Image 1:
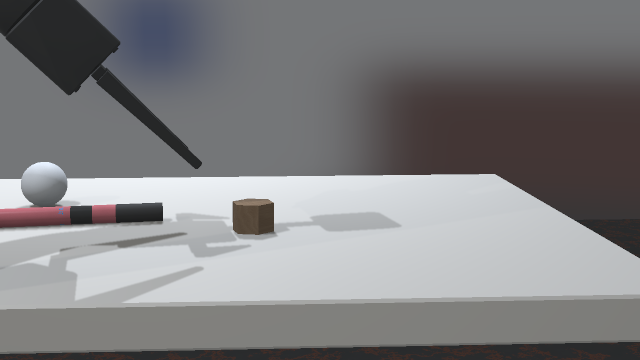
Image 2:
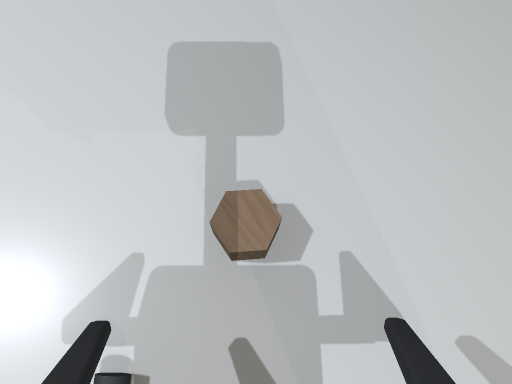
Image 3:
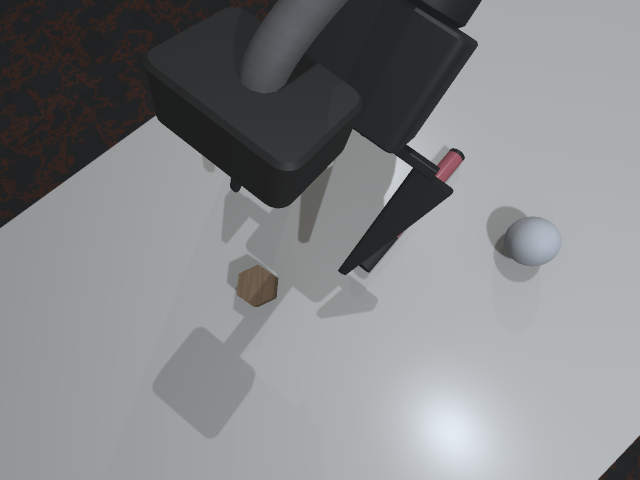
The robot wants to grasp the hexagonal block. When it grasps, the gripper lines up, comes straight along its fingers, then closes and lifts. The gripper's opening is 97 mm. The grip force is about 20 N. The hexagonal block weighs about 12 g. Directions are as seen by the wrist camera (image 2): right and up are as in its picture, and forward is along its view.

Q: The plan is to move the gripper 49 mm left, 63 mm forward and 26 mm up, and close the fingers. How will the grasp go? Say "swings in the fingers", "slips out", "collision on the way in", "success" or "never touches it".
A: collision on the way in

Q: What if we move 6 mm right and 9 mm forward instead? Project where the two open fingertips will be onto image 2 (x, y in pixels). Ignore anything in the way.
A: [136, 317] and [393, 315]

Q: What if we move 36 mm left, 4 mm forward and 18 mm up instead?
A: [14, 274] and [282, 272]
